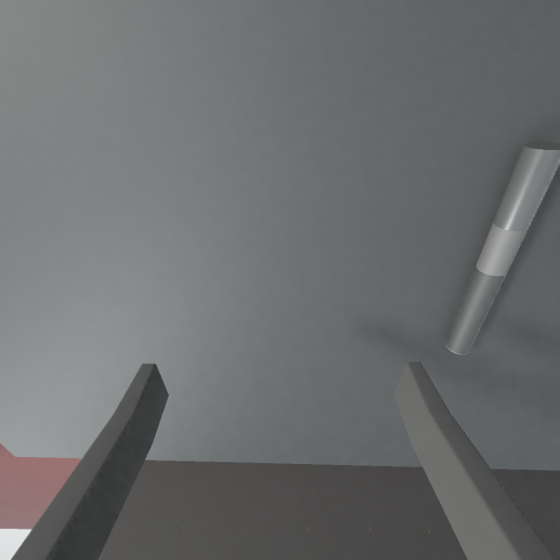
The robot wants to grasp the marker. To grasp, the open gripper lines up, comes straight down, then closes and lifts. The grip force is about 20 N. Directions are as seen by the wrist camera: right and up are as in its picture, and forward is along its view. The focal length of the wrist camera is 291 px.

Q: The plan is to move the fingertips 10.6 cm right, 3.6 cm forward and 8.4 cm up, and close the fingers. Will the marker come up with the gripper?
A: Yes

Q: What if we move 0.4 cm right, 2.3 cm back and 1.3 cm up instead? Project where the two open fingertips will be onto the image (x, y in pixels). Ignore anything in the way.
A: (145, 365) and (441, 364)

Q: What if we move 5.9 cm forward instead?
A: (202, 346) and (359, 345)

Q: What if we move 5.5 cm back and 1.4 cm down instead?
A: (58, 535) and (506, 533)

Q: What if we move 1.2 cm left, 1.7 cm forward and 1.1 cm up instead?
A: (151, 344) and (357, 343)

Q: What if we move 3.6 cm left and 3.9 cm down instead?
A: (73, 478) and (309, 477)

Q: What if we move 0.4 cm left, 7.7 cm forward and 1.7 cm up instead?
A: (203, 314) and (345, 313)

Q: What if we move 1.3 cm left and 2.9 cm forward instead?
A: (160, 360) and (349, 359)

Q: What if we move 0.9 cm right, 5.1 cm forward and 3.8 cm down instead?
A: (213, 415) and (378, 414)
